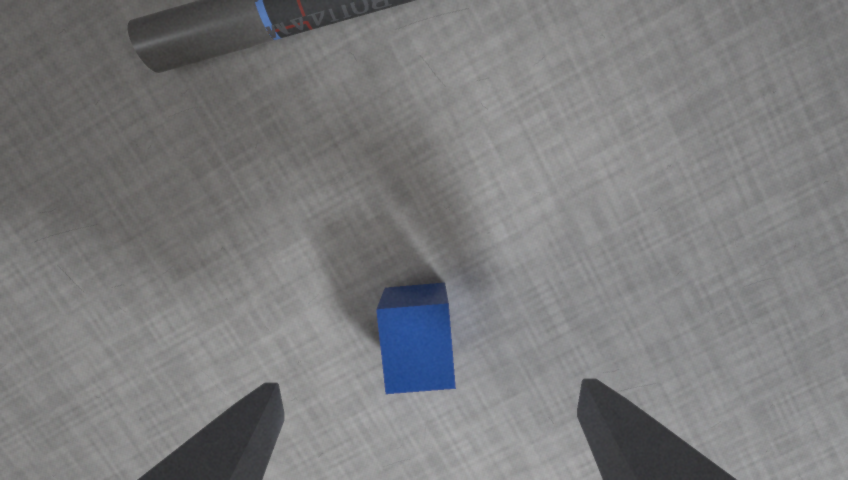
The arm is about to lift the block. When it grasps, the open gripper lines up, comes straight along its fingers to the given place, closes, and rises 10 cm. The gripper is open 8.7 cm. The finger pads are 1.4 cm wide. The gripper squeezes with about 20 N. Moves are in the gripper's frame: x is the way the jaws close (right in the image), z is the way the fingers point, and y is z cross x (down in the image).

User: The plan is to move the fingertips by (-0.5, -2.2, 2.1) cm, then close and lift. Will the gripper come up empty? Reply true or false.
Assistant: false

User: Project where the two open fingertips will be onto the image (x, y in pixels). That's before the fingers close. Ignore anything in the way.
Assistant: (277, 298) and (550, 294)

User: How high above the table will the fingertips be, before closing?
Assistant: 2.1 cm

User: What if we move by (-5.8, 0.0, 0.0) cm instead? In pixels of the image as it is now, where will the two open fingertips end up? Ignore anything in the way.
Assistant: (85, 401) and (380, 398)

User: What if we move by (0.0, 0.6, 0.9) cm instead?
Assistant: (293, 393) and (567, 389)

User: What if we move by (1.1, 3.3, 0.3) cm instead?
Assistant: (333, 467) and (597, 464)

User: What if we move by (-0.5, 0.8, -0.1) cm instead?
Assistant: (267, 421) and (559, 417)
